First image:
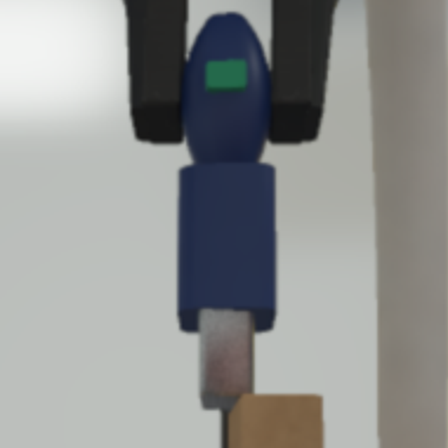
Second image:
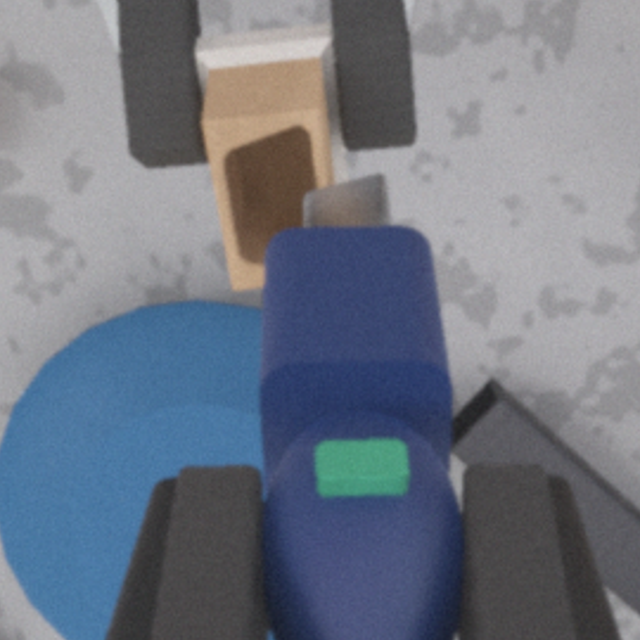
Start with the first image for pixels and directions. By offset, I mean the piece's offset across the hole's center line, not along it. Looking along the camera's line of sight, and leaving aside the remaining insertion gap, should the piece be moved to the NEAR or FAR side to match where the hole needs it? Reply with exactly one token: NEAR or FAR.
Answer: NEAR
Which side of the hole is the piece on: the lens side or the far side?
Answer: the far side
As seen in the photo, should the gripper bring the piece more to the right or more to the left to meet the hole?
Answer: It should bring it more to the right.
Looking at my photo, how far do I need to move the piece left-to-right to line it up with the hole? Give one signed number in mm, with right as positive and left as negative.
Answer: +8.0 mm
